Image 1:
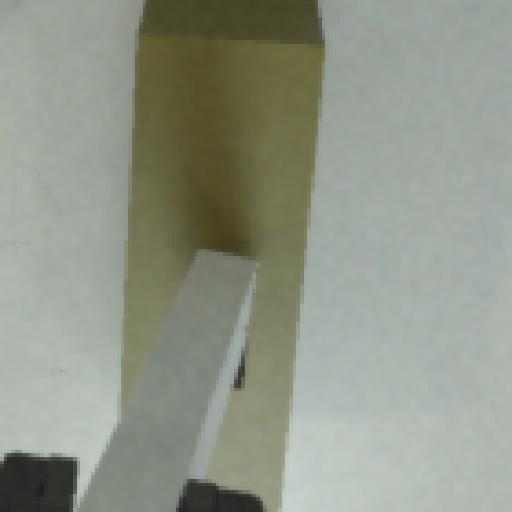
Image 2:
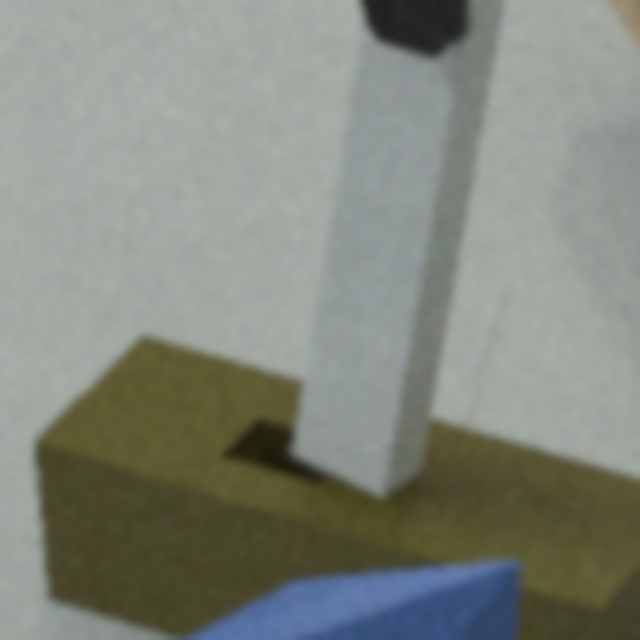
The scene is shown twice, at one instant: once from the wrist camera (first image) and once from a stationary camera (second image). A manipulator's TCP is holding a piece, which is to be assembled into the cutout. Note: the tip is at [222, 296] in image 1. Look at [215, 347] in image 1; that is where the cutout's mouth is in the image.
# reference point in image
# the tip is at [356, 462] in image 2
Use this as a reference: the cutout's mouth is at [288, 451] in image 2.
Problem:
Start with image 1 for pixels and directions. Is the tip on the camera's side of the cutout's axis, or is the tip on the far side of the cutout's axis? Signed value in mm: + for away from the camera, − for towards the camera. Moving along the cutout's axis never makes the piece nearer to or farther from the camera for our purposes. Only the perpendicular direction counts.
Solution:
-7

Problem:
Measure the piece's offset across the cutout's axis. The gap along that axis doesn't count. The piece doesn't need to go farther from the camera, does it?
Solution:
Yes, it does.

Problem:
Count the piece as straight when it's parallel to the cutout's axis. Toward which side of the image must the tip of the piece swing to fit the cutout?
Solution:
Left

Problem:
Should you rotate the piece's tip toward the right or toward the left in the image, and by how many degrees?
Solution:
Toward the left, 7°

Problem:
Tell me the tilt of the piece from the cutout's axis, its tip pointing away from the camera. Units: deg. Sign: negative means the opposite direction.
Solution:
8

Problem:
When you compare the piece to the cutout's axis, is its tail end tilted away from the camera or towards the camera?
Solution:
towards

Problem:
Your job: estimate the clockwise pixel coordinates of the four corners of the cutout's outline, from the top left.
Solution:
[187, 304], [249, 310], [243, 390], [182, 383]

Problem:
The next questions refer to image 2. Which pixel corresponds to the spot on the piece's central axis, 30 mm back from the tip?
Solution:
[407, 165]

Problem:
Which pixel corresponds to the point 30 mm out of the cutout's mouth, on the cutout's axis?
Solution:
[271, 161]

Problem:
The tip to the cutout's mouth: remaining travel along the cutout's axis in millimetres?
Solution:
1 mm

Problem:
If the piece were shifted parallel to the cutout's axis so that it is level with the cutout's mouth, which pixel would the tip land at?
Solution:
[357, 473]

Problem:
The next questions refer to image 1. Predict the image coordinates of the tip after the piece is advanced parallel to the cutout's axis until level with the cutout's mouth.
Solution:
[222, 290]
